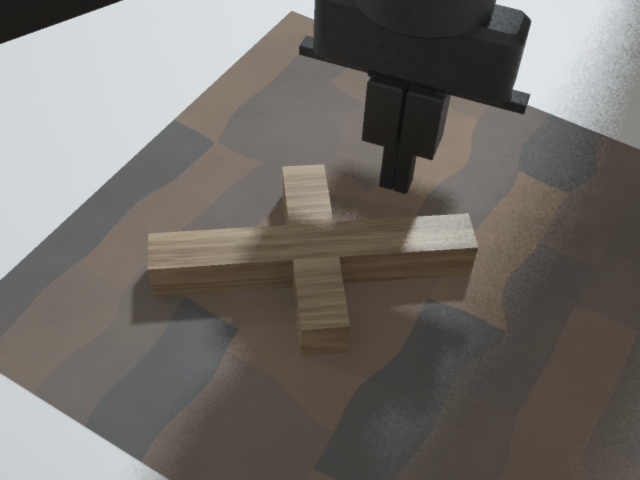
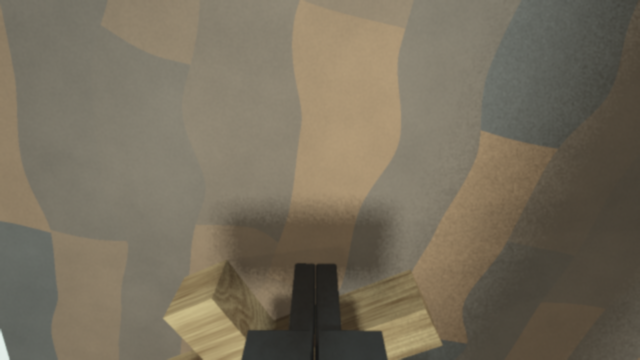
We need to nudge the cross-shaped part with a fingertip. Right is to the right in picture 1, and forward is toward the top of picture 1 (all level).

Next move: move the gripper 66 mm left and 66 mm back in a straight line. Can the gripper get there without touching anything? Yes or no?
No
